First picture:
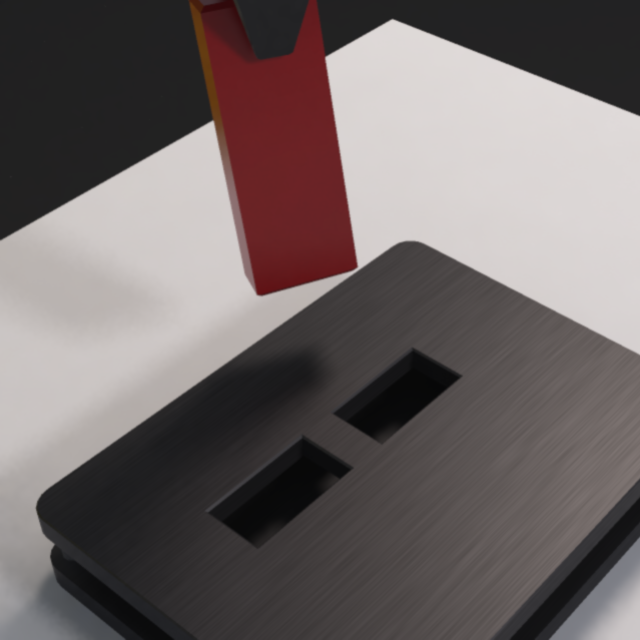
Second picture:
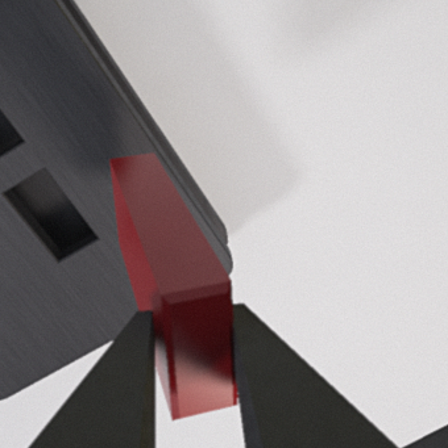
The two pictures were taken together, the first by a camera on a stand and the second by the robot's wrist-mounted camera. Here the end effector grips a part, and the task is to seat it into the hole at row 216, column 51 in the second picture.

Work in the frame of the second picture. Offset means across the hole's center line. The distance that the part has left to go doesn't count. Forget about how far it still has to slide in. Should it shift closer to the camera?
No

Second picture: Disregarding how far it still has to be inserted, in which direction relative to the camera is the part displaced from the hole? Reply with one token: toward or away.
toward

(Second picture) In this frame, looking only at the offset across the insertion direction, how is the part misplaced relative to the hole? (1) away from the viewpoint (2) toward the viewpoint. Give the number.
2

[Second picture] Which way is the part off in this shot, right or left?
It's off to the right.

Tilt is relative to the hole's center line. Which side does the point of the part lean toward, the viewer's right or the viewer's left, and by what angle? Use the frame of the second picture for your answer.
The viewer's left, 10.4°

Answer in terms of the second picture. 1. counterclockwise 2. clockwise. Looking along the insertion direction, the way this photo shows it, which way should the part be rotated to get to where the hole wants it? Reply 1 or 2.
1

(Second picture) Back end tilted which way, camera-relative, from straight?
Toward the camera.

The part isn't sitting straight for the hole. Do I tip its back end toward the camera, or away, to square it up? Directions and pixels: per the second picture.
Away

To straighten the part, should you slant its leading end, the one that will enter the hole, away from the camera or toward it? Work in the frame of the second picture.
toward
